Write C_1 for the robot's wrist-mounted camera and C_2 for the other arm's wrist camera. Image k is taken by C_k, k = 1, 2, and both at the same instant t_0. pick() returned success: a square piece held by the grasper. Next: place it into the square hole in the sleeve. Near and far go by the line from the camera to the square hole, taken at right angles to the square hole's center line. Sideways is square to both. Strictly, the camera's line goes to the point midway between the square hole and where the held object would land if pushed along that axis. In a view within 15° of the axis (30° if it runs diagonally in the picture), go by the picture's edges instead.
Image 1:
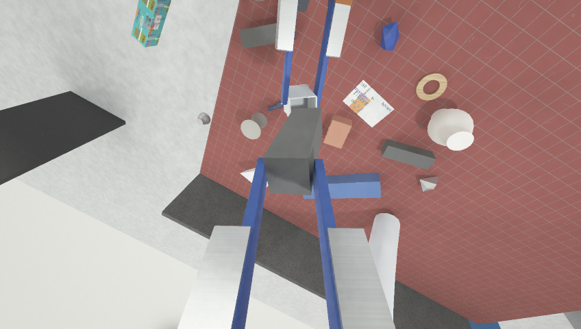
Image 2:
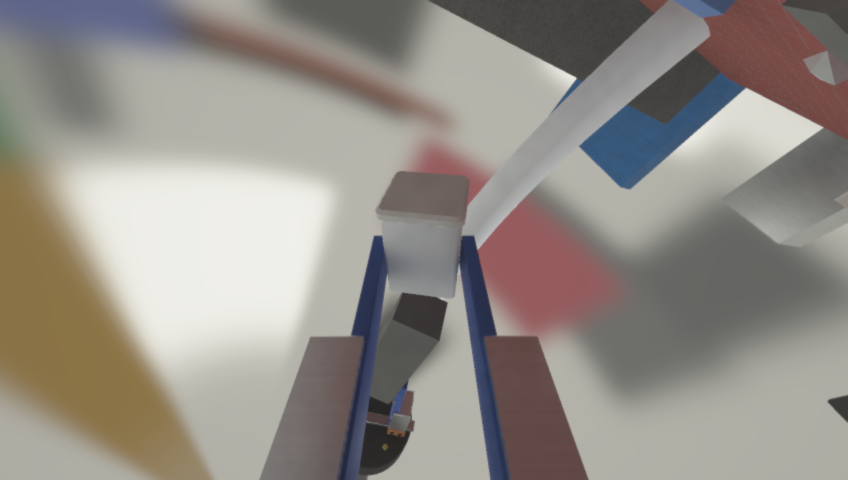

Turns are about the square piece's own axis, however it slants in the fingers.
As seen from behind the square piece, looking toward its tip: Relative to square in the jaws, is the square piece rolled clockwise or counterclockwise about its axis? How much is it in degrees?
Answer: 7° counterclockwise
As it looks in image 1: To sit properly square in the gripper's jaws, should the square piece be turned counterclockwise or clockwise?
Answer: Clockwise
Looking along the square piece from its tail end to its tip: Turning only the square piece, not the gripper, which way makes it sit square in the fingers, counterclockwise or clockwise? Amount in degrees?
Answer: 7° clockwise
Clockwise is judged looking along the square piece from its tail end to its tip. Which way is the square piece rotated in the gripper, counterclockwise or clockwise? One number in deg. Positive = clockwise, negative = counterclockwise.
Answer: -7
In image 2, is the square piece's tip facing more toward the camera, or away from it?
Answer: Toward
